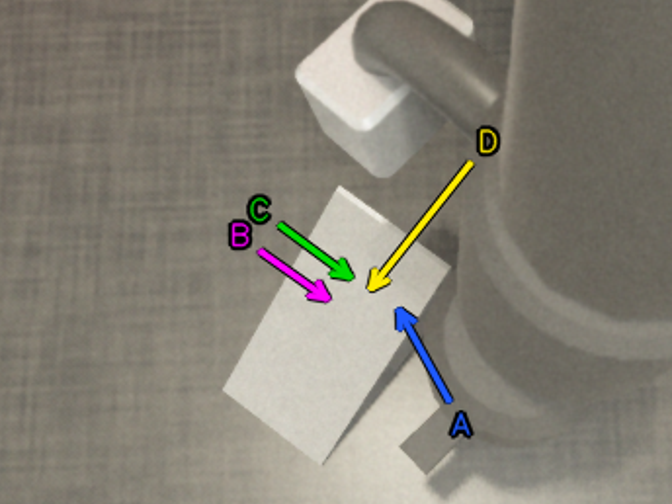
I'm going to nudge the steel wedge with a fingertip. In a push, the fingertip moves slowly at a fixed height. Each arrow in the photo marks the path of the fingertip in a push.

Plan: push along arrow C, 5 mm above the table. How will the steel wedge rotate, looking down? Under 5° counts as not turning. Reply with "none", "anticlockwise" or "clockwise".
clockwise
